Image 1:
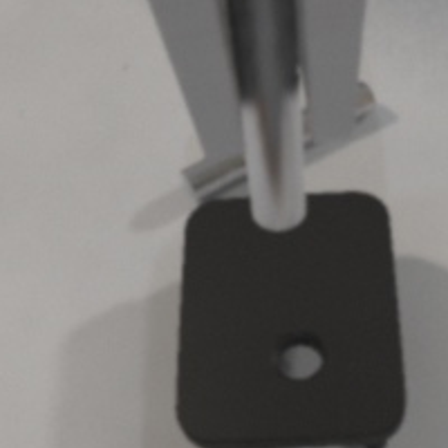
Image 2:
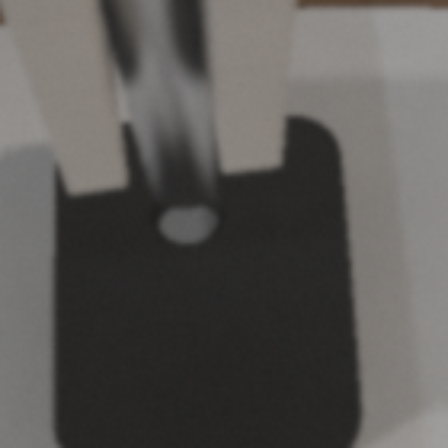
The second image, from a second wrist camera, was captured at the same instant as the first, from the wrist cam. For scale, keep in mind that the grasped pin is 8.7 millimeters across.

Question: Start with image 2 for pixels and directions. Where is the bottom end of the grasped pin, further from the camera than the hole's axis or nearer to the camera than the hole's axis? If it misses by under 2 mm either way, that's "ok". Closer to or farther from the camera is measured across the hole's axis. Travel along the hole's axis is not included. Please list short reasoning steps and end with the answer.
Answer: Image 2: leading end at [183, 177], hole at [187, 213]
Image 1: leading end at [279, 209], hole at [298, 355]
Let g be the gap along the axis, d the offset away from image 2's camera, and s the offset to the right in image 2
s ≈ 0.0 mm
In image 2 it looks 4.5 mm out along the axis: 0.46 g + 0.89 d = 4.5
In image 1 it looks 24.0 mm out along the axis: 0.44 g - 0.9 d + 0.04 s = 24.0
Solving: g = 31.5 mm, d = -11.2 mm
Answer: Nearer
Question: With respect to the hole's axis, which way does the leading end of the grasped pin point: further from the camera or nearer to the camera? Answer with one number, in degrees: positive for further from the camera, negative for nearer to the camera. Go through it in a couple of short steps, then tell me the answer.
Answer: If it were straight, the grasped pin would be seen about 29° from end-on
It's seen about 25° from end-on
Its rear end leans 29 - 25 = 4° nearer to the camera, so its leading end points further from the camera
Answer: 4
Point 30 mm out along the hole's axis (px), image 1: [286, 272]
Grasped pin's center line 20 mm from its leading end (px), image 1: [271, 121]
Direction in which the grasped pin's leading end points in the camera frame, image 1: [0.03, 0.44, 0.90]
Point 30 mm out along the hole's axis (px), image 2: [175, 107]
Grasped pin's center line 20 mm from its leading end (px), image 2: [168, 98]
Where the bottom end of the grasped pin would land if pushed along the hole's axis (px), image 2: [195, 281]
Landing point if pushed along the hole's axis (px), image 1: [292, 304]
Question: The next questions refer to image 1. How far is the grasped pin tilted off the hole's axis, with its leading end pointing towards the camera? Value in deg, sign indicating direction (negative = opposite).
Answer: 4
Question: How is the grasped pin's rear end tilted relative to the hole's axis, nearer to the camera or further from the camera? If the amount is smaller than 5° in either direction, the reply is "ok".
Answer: ok
